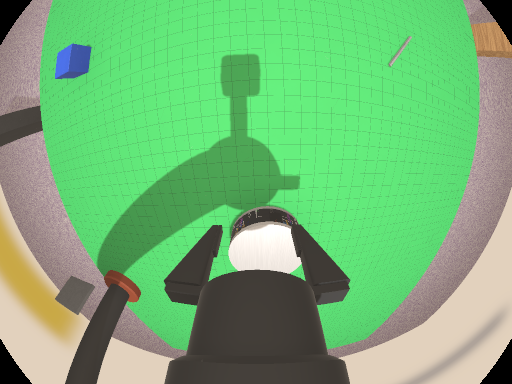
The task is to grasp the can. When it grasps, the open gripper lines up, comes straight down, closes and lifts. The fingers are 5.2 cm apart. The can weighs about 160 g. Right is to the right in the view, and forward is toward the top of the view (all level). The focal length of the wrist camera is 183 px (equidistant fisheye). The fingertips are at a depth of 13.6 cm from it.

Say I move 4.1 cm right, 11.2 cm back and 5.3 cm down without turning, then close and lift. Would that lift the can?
No
